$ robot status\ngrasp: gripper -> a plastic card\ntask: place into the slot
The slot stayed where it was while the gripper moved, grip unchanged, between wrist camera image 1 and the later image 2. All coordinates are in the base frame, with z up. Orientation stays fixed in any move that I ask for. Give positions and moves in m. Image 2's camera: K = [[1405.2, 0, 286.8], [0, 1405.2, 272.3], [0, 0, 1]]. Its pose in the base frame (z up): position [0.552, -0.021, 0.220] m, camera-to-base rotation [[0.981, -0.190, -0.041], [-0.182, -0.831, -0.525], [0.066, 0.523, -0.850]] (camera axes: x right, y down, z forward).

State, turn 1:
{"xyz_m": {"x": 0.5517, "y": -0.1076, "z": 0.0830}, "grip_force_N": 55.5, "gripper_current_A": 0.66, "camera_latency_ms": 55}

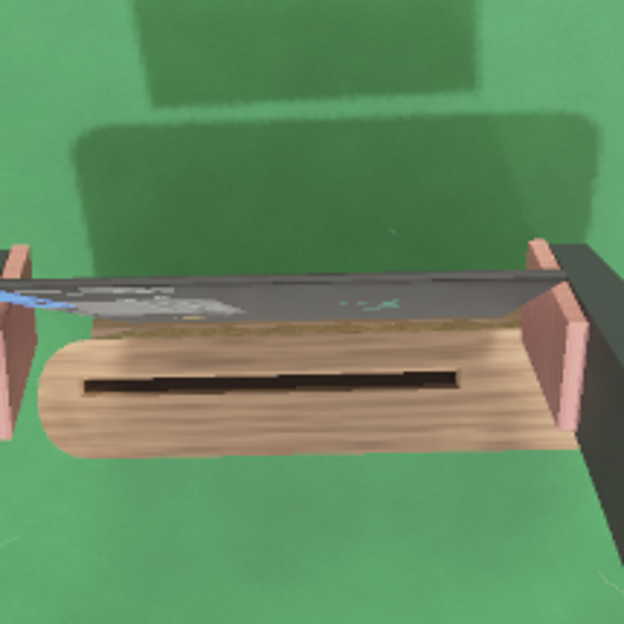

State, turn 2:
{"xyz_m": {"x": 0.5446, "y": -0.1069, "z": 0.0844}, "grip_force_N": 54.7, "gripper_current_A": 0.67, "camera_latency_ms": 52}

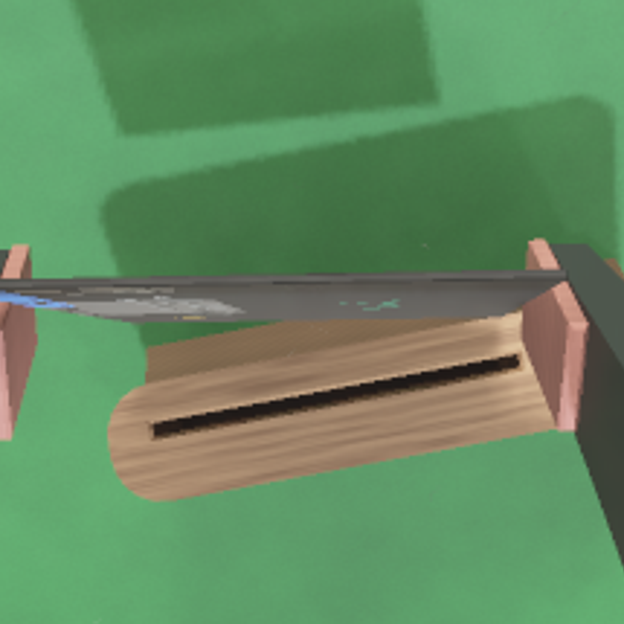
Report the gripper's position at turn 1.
{"x": 0.5517, "y": -0.1076, "z": 0.0830}

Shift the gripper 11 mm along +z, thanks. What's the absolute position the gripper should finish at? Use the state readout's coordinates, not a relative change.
{"x": 0.5446, "y": -0.1069, "z": 0.0954}

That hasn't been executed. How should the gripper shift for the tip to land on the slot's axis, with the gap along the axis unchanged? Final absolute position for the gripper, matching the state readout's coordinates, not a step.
{"x": 0.5453, "y": -0.1164, "z": 0.0914}
